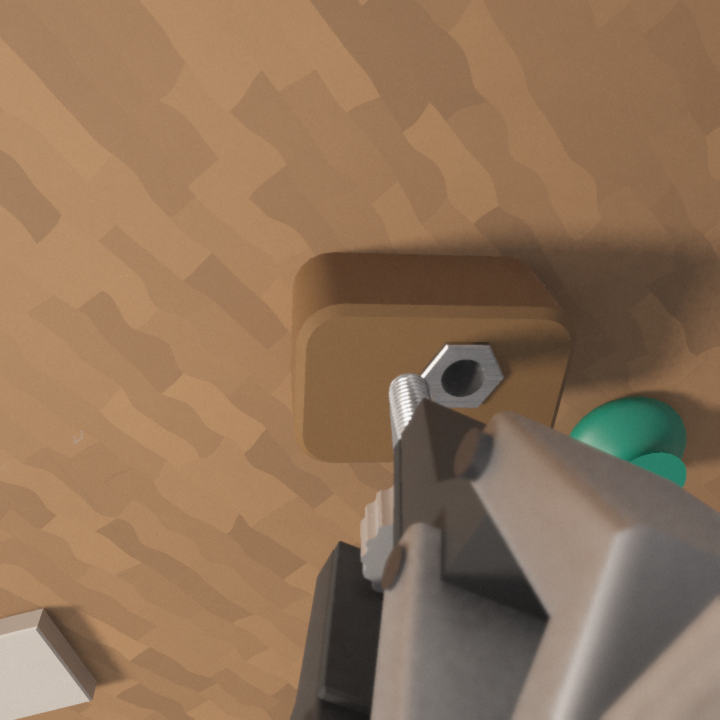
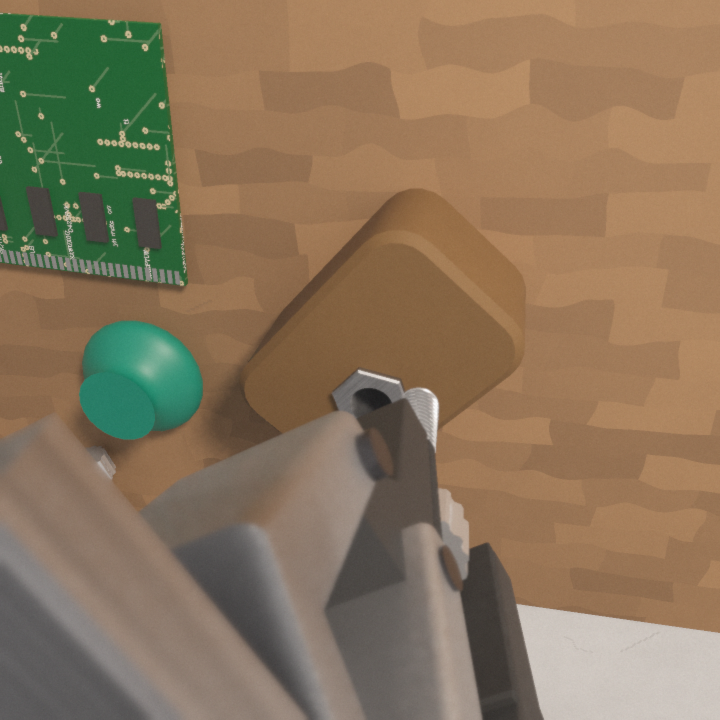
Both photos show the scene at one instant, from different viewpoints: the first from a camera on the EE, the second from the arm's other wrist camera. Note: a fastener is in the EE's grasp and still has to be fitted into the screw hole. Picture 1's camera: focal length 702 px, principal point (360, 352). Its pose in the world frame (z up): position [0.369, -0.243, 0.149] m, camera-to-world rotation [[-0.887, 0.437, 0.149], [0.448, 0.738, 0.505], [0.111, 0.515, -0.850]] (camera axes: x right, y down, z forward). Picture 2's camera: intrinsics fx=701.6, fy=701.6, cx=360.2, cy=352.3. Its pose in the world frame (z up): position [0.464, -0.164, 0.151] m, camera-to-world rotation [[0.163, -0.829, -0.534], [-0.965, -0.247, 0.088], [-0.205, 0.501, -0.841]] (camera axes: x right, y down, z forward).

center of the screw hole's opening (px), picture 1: (463, 378)
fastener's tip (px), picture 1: (409, 389)
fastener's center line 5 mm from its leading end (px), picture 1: (410, 404)
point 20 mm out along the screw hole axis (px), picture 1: (488, 437)
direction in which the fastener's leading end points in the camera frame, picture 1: [-0.01, -0.51, 0.86]
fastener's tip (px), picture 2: (419, 404)
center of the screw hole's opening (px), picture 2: (371, 406)
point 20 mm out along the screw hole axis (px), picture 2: (351, 465)
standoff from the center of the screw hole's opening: 8.7 mm
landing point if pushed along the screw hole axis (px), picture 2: (424, 380)
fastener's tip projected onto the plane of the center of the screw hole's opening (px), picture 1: (401, 365)

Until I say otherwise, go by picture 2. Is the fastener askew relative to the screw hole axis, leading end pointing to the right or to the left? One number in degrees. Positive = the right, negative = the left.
-3

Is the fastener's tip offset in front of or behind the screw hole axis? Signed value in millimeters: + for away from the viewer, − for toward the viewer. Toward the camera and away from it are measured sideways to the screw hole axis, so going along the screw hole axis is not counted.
-10.2

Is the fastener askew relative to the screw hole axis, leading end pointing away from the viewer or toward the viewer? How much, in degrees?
5° away

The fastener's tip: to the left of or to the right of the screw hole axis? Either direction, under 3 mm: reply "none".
right

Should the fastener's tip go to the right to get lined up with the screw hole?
no
